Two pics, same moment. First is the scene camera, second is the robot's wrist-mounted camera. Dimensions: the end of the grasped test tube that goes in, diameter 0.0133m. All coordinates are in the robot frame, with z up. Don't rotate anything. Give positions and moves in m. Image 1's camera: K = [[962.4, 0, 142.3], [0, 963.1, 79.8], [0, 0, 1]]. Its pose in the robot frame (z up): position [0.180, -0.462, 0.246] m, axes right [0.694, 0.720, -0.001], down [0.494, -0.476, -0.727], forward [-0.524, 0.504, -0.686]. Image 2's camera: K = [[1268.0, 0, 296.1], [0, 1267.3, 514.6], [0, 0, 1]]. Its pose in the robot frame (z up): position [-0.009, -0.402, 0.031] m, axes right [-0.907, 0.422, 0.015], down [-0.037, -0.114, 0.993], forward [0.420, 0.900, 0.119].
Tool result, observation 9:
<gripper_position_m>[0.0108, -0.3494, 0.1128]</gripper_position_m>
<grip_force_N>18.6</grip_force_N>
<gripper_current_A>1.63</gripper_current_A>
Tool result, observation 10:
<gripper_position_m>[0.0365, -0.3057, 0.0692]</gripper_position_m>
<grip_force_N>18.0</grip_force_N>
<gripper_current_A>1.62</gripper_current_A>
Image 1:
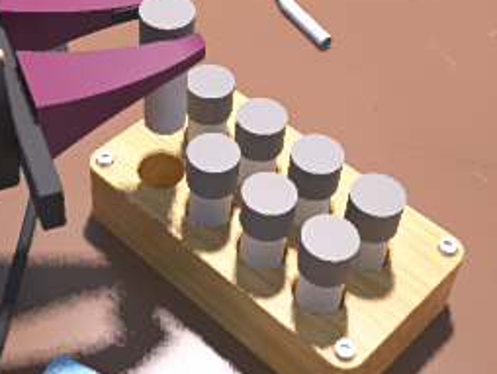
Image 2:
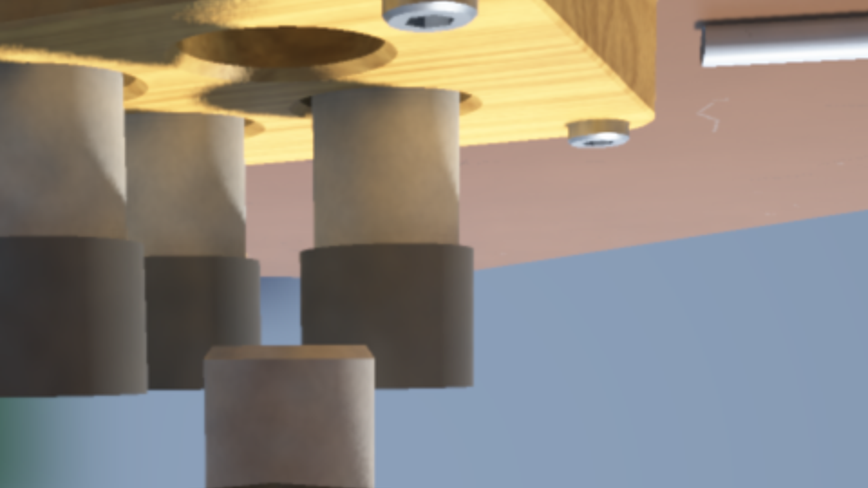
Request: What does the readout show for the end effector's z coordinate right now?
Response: 0.0692 m
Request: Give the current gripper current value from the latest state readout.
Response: 1.62 A
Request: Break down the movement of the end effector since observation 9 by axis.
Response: [0.0257, 0.0437, -0.0436]
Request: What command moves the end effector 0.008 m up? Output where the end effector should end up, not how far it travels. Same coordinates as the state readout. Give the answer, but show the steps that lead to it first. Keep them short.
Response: Now at [0.0365, -0.3057, 0.0692]
Move by [0.0000, 0.0000, 0.0080]
x: 0.0365 + 0.0000 = 0.0365
y: -0.3057 + 0.0000 = -0.3057
z: 0.0692 + 0.0080 = 0.0772
Answer: [0.0365, -0.3057, 0.0772]
